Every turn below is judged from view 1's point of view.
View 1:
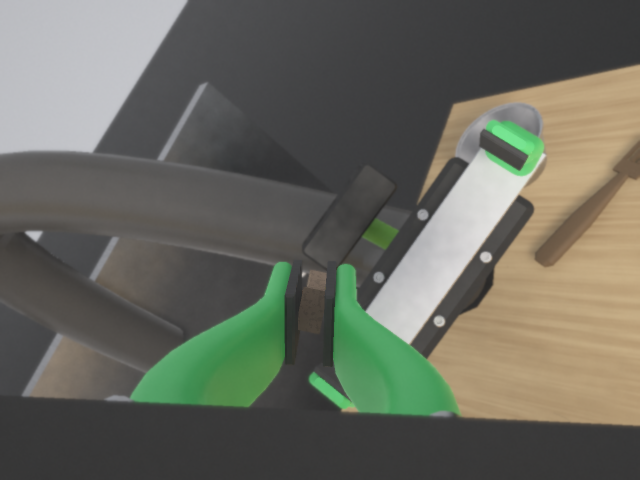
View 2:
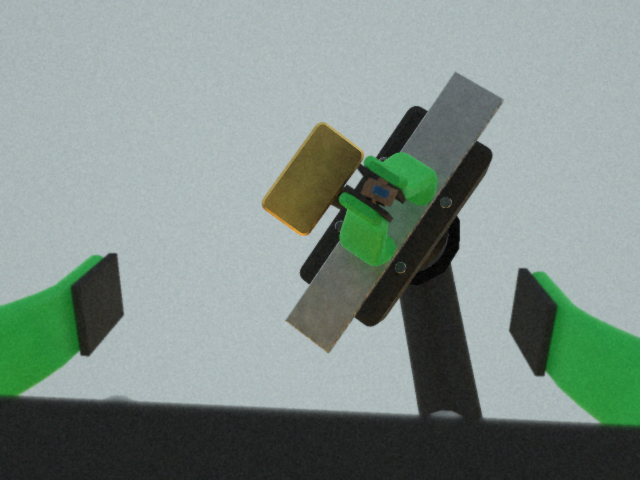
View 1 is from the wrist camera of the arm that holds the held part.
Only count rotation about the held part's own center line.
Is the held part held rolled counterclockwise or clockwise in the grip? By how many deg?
10° clockwise

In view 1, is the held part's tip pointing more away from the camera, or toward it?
away
